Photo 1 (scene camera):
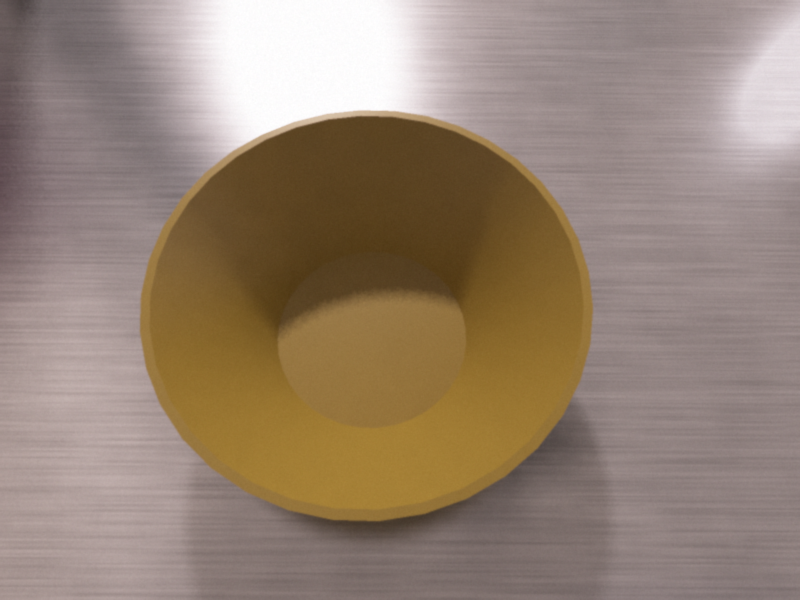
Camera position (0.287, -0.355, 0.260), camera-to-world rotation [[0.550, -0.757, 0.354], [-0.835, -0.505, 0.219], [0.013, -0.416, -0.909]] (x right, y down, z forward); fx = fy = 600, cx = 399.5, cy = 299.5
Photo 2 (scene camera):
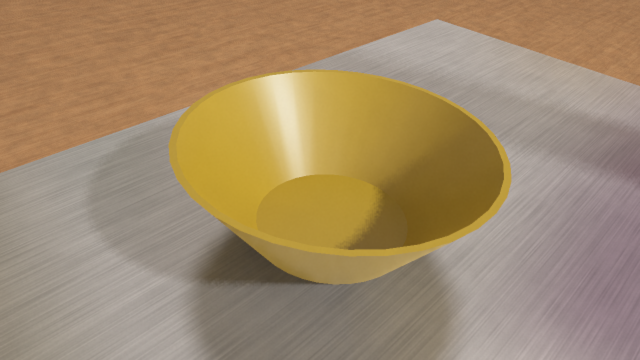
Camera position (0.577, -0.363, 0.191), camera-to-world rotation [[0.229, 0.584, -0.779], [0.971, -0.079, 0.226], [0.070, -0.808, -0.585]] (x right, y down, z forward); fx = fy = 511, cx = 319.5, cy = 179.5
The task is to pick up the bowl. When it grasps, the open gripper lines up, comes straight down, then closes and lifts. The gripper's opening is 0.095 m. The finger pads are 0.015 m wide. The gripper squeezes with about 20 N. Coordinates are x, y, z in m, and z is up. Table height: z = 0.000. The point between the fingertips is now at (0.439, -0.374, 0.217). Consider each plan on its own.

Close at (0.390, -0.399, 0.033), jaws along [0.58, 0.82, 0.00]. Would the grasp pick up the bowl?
No.

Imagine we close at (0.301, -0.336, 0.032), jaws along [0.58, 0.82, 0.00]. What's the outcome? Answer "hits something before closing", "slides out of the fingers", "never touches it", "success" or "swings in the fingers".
swings in the fingers
